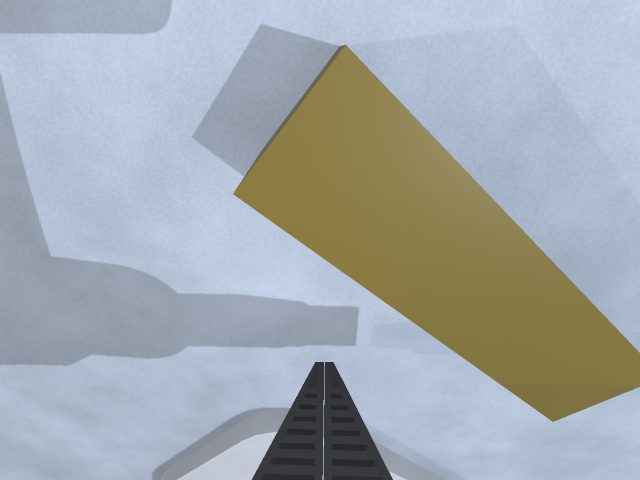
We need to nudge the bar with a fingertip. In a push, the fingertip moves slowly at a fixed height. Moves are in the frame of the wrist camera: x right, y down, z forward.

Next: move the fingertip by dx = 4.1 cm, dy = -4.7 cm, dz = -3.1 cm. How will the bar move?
It slides, and turns clockwise by about 20° (seen from above).
